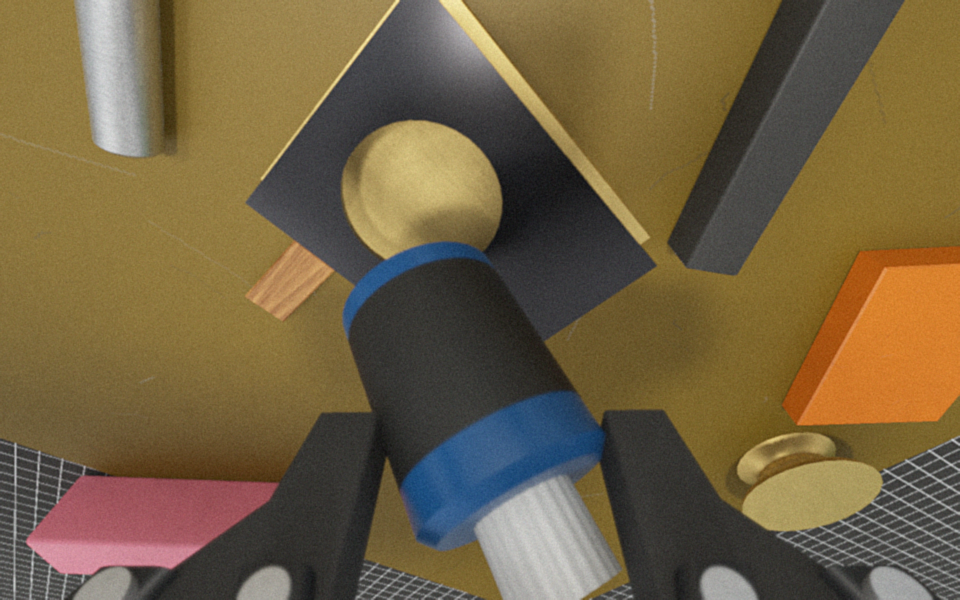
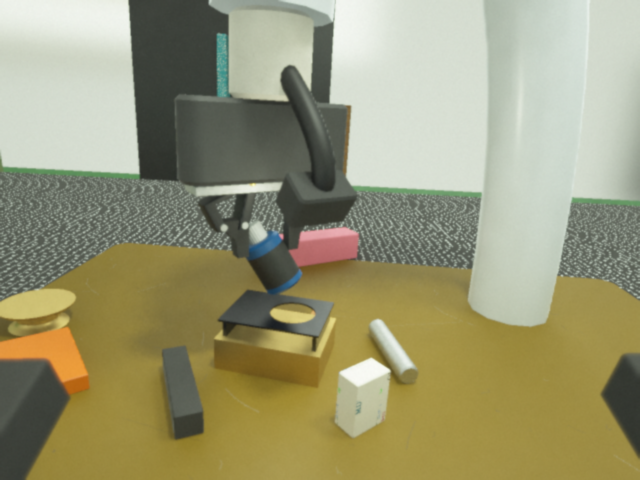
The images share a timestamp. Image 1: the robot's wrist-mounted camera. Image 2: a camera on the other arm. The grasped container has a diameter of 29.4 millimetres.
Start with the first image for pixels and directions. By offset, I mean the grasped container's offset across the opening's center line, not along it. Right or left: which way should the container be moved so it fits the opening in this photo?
left
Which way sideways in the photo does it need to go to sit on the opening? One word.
left
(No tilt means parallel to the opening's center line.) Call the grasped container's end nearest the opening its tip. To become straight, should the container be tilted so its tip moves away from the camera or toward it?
It should be tilted so its tip moves away from the camera.
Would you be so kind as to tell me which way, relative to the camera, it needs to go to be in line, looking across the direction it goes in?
Toward the camera
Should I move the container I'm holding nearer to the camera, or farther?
I should move it nearer.
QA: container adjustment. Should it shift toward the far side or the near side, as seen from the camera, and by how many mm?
Near side, 9.6 mm
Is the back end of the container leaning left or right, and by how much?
Right, 30.4°
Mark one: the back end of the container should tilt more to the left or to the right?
left
